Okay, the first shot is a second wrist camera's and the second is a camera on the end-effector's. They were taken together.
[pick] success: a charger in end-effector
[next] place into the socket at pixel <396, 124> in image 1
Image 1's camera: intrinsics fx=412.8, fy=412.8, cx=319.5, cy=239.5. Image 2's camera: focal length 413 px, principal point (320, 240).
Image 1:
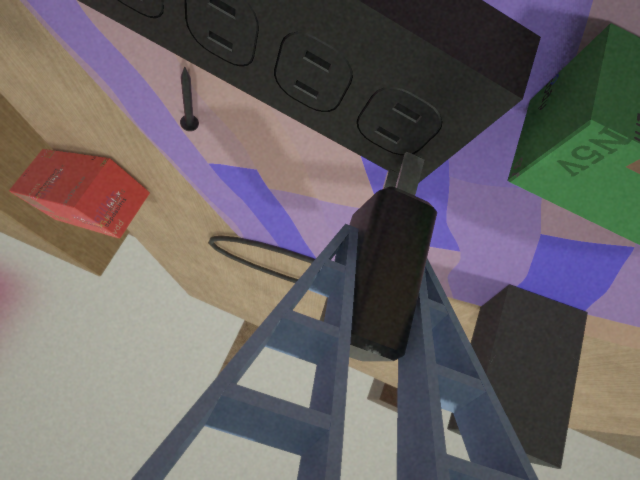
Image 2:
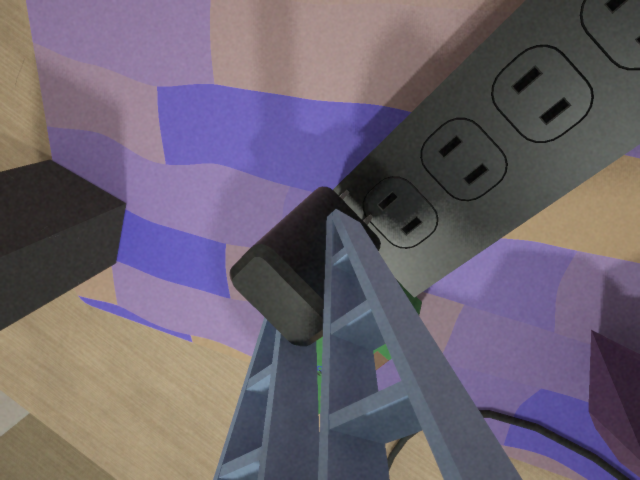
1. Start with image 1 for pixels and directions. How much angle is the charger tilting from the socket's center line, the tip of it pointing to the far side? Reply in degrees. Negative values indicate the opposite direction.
-1
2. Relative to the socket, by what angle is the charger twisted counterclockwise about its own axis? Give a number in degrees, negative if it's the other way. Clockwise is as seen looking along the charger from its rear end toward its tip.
0
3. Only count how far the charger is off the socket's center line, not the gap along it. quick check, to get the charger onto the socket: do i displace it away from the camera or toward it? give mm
toward the camera, 14.9 mm
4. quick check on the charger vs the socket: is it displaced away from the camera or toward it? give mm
away from the camera, 14.9 mm
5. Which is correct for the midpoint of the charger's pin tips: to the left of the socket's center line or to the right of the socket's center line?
right
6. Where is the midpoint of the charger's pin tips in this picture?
(405, 164)
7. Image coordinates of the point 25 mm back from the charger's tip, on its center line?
(387, 231)
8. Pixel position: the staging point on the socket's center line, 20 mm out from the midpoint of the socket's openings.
(373, 178)
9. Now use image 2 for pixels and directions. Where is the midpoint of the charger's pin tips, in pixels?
(354, 207)
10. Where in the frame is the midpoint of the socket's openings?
(399, 213)
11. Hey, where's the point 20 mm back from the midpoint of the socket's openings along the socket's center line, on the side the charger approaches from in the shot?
(389, 233)
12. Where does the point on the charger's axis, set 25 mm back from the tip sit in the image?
(331, 237)
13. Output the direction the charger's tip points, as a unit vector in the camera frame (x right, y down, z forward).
[0.38, -0.45, 0.81]
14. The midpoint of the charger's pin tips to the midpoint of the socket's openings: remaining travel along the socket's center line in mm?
1.7 mm
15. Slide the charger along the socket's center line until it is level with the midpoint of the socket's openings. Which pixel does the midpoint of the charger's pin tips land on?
(355, 206)
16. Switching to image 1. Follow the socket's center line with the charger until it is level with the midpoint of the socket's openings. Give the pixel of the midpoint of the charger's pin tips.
(407, 160)
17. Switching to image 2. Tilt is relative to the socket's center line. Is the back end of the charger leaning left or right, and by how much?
Left, 4°
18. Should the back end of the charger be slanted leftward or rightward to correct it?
It should be slanted rightward.
